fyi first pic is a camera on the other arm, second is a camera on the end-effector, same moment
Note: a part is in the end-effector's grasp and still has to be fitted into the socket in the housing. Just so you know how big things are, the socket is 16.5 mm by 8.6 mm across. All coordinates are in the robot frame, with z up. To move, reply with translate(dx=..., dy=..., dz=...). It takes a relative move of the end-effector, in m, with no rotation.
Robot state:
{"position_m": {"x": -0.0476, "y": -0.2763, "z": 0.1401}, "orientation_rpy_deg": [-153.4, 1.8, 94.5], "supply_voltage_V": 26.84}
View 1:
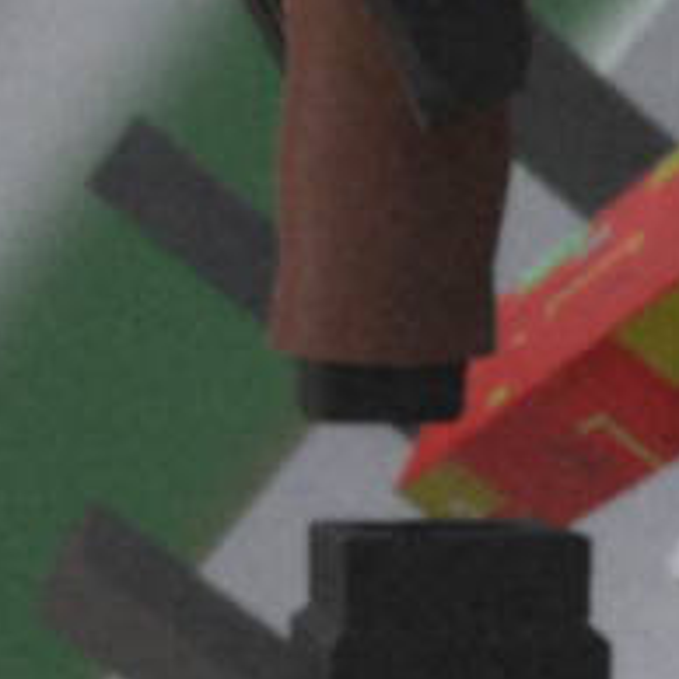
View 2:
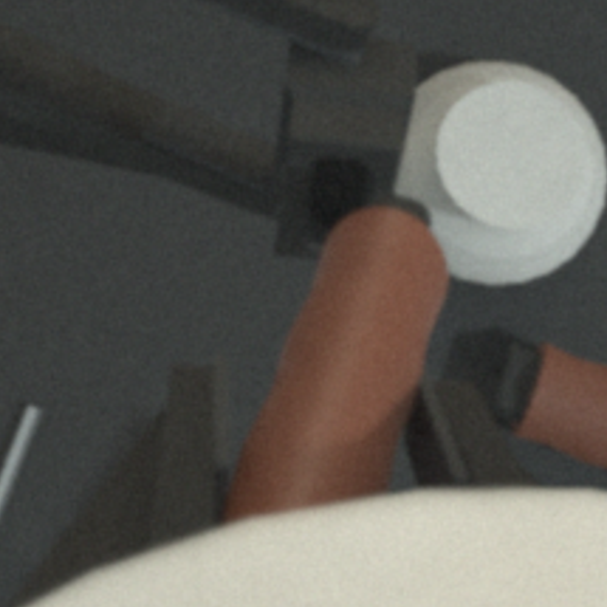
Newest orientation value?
[-153.4, 1.8, 94.5]

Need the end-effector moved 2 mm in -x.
translate(dx=-0.0020, dy=0.0000, dz=0.0000)
